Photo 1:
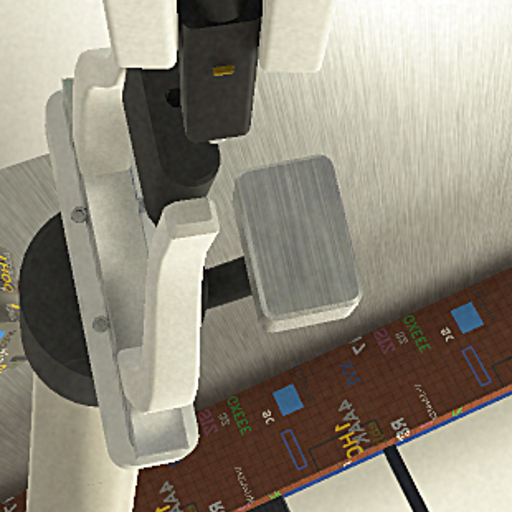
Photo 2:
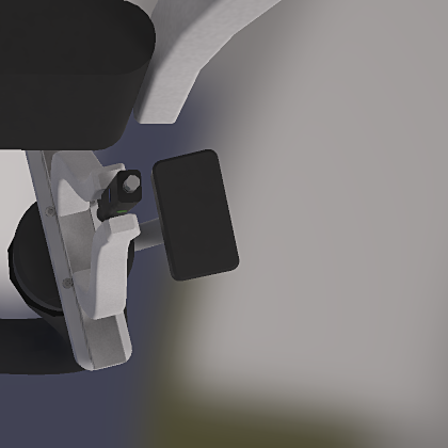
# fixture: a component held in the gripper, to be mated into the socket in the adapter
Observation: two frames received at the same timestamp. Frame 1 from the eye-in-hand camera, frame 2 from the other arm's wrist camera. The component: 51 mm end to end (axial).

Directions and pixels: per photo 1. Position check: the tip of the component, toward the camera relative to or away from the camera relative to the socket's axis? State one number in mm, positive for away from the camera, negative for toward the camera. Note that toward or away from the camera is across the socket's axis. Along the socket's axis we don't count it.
-28
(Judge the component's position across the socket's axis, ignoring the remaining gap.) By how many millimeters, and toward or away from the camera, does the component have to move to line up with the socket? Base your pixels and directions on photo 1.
28 mm away from the camera.
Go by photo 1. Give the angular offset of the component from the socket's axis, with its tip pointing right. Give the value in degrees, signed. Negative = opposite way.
+8
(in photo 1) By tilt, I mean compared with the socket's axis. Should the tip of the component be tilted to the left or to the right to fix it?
The tip should be tilted to the left.
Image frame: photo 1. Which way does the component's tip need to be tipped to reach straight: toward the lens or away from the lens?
Toward the lens, by 4°.
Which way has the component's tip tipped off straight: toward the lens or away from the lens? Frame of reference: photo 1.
Away from the lens, by 4°.
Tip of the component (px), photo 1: (215, 132)
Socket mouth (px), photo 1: (175, 97)
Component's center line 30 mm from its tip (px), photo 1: (218, 24)
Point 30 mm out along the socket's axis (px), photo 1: (200, 14)
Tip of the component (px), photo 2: (133, 182)
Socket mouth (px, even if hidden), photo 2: (28, 119)
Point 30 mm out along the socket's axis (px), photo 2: (25, 180)
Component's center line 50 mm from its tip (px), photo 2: (105, 212)
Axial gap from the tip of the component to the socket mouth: 49 mm
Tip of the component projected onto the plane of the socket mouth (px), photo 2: (179, 84)
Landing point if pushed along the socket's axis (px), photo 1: (169, 242)
